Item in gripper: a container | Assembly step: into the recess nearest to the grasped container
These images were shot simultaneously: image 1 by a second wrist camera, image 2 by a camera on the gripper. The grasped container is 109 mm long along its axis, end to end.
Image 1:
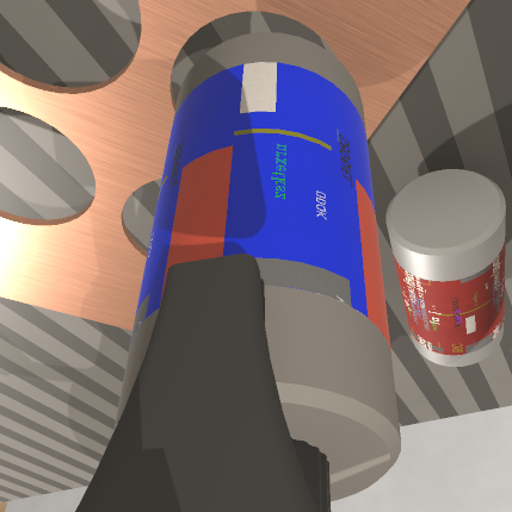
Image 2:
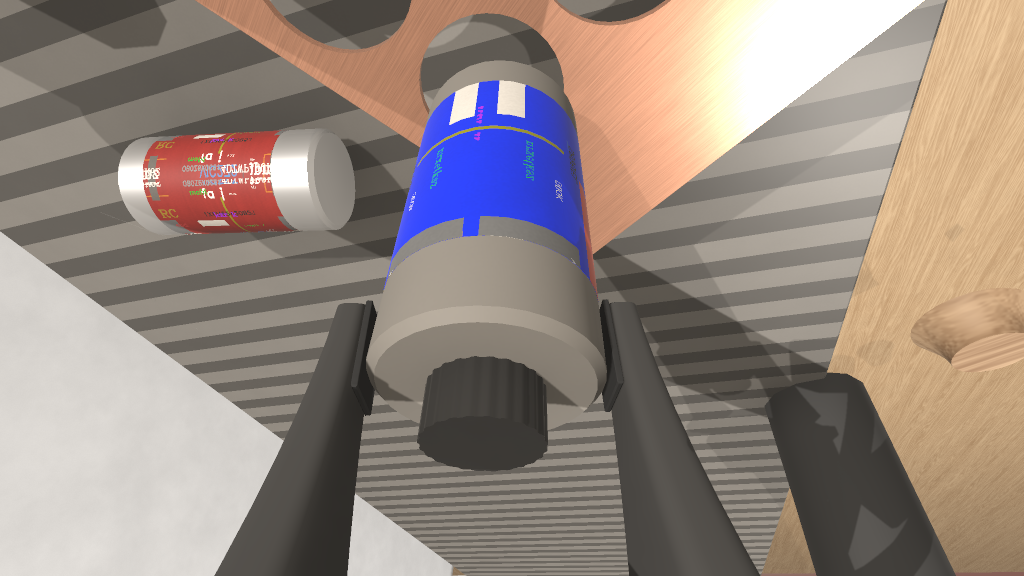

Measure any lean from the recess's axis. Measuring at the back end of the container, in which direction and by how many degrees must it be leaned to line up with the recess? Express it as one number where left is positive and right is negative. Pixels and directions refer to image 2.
+2°
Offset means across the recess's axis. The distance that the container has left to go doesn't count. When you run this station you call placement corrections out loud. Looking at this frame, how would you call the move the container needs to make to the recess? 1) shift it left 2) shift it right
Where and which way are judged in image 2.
1
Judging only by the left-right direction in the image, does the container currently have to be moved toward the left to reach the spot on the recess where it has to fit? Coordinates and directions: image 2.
Yes
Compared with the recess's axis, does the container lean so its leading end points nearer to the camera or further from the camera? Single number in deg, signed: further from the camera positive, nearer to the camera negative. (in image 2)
0
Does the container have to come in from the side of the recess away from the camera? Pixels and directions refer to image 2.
Yes
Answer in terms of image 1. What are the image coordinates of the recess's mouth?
(258, 99)
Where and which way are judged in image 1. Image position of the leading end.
(270, 120)
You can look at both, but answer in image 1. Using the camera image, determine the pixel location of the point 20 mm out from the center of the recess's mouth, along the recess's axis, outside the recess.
(255, 144)
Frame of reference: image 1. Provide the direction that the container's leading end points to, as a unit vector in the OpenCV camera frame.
[0.01, -0.82, 0.57]
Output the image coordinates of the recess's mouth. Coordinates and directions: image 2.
(491, 91)
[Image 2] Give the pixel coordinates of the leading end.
(502, 131)
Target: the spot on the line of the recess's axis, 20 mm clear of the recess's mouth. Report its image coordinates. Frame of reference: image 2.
(486, 120)
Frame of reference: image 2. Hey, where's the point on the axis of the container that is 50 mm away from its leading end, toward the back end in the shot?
(495, 232)
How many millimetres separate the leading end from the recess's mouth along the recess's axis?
17.5 mm
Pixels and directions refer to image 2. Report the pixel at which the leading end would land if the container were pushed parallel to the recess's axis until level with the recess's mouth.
(505, 105)
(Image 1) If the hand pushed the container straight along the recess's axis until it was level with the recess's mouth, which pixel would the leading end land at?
(272, 81)
